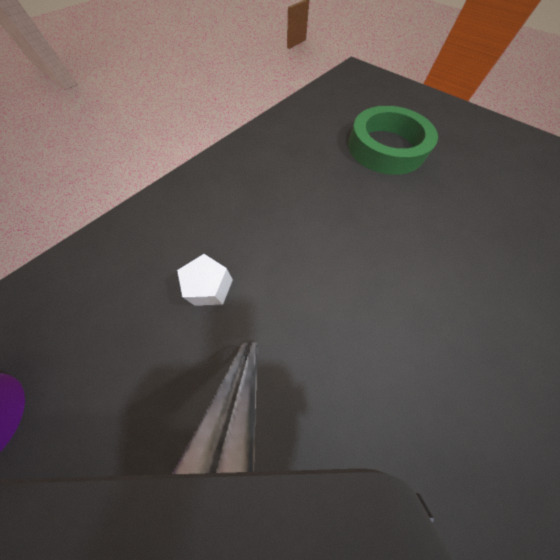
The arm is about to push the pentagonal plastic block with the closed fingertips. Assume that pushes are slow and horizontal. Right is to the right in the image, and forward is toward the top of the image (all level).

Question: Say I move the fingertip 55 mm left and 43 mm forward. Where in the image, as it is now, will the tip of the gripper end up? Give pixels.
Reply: [190, 293]

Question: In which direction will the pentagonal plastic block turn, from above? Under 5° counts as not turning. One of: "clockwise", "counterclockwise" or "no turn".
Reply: clockwise

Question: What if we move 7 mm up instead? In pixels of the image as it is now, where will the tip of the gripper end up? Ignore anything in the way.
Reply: [248, 344]

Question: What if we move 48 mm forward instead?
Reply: [253, 288]

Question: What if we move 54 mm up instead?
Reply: [236, 336]

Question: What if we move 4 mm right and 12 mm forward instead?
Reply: [255, 329]

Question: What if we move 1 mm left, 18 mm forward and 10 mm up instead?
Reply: [249, 319]

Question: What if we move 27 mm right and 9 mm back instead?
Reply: [284, 356]

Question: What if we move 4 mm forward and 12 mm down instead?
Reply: [252, 341]
